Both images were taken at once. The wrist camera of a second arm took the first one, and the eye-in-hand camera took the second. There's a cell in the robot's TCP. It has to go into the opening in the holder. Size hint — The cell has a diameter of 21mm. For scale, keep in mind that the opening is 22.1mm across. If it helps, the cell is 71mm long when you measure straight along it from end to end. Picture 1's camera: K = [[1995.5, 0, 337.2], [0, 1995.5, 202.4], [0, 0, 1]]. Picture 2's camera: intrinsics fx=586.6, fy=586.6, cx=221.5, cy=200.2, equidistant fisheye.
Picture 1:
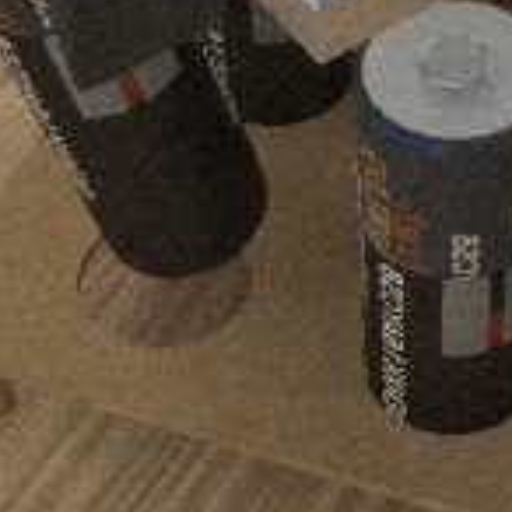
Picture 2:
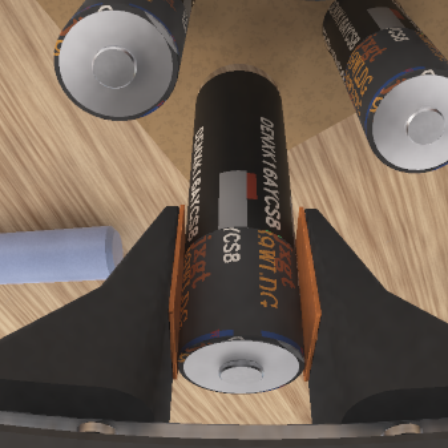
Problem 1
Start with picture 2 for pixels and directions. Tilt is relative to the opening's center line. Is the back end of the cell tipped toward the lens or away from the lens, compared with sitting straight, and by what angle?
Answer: Away from the lens, 11.1°
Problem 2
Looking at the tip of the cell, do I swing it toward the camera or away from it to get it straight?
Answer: Away
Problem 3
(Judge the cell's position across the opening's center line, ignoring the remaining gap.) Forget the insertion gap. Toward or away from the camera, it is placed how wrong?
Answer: Too much toward the camera
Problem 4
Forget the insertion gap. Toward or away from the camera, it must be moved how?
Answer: Away from the camera
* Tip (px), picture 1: (184, 205)
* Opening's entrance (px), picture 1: (165, 276)
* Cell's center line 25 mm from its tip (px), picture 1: (127, 87)
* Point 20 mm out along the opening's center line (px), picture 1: (147, 173)
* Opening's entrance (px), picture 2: (238, 102)
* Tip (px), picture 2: (238, 105)
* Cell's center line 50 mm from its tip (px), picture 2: (240, 271)
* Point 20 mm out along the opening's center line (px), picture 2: (240, 139)
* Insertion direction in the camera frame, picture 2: [0.01, -0.58, 0.82]
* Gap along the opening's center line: 10.6 mm
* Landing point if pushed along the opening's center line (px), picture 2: (238, 87)
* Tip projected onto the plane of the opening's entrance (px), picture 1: (193, 258)
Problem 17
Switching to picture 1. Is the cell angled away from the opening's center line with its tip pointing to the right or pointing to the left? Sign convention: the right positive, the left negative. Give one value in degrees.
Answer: +10.1
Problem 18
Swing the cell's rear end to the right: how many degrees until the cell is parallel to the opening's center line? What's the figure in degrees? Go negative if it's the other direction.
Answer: +10.1
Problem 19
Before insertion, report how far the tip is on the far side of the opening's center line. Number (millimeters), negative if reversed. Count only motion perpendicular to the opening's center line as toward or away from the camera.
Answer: +2.0
